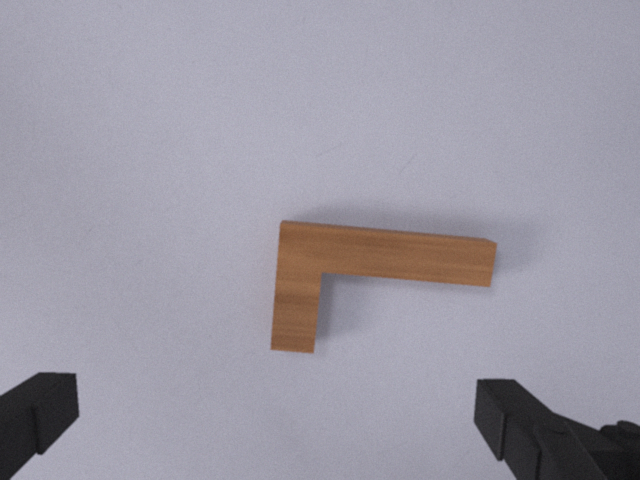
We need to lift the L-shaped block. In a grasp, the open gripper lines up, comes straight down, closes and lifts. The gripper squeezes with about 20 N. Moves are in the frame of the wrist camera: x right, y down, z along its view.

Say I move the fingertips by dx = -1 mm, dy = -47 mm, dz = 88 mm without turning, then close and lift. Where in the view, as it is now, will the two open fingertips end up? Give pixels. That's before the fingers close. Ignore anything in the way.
[182, 226] and [406, 230]

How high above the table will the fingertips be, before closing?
10 mm

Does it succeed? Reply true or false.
false
